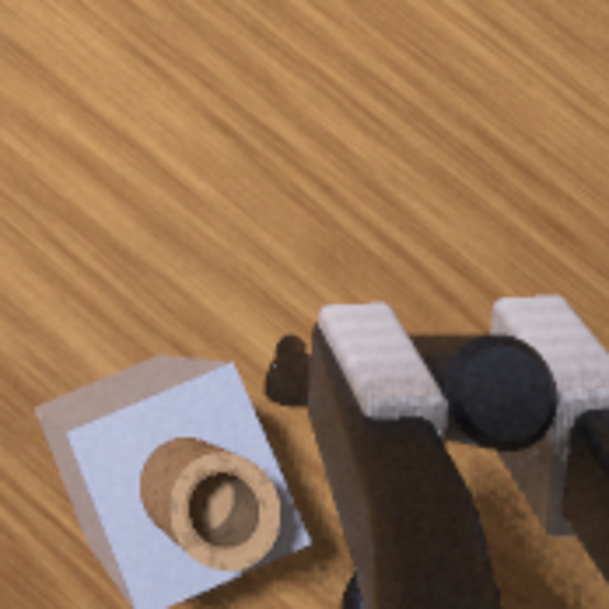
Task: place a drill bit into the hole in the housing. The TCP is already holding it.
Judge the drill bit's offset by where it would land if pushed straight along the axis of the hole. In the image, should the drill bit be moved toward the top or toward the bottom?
Bottom
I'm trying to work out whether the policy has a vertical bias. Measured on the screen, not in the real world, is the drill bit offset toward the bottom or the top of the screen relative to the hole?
Top
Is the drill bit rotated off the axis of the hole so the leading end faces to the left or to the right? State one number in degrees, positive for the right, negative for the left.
0
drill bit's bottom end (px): (285, 369)
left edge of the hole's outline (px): (189, 511)
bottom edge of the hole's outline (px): (226, 549)
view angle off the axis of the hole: 12°
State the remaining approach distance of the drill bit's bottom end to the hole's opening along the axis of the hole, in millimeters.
Hard to tell from nearly end-on: probably 6 to 27 mm. A side view would help.
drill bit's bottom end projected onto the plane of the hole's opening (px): (268, 368)
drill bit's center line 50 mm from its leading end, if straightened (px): (411, 382)
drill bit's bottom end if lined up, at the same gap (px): (240, 520)
